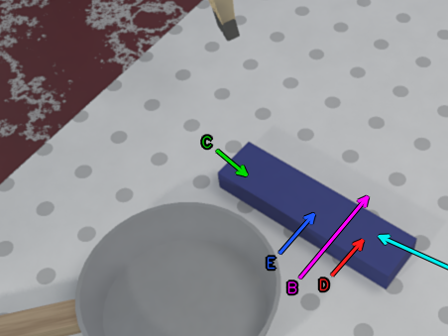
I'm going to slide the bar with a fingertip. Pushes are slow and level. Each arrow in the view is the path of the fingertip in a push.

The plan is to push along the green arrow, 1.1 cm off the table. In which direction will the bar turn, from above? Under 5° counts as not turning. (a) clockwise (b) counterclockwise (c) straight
c
